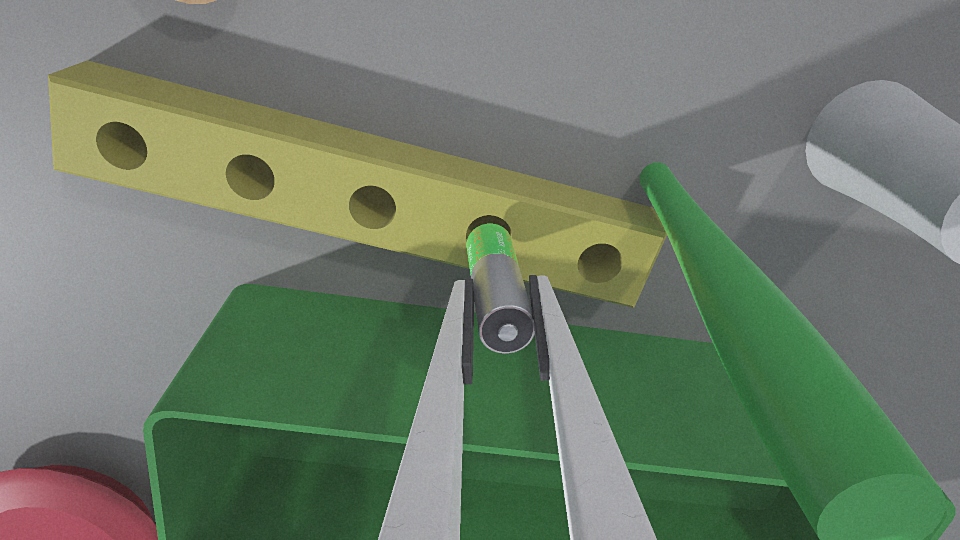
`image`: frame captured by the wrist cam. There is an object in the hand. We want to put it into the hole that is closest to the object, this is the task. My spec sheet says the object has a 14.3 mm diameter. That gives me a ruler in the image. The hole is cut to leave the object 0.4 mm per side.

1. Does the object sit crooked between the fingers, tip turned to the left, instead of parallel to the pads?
yes
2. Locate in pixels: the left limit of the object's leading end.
[466, 245]
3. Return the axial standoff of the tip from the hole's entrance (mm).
7.0
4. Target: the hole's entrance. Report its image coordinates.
[488, 236]
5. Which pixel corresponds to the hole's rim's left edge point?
[465, 236]
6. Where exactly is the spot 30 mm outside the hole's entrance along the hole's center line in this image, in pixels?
[489, 281]
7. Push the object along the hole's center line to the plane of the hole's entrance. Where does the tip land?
[488, 234]
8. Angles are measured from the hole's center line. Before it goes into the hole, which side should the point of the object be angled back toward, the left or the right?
It should be angled back toward the right.
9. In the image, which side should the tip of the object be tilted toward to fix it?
Right
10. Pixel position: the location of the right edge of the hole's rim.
[511, 235]
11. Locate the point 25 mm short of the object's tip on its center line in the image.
[497, 282]
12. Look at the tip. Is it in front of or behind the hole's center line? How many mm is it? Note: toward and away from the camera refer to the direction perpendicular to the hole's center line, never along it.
0.7 mm in front
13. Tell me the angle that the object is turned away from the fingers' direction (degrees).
4.8
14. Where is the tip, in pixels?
[489, 243]
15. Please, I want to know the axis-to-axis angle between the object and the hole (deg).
4.8
